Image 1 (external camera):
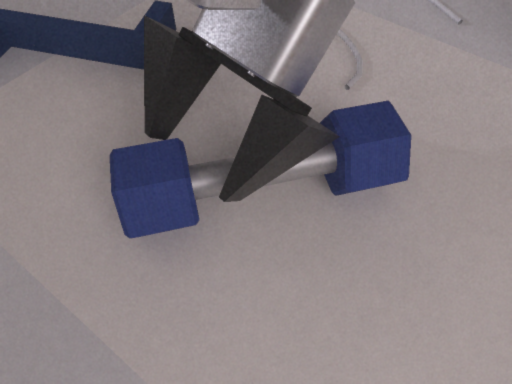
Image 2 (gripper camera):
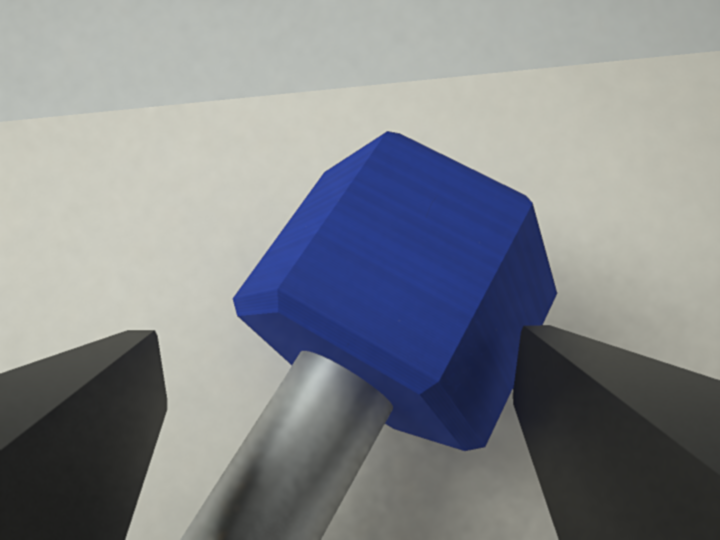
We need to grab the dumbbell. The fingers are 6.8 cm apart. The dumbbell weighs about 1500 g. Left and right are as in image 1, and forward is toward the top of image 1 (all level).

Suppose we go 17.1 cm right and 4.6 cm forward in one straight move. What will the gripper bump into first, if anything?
The dumbbell
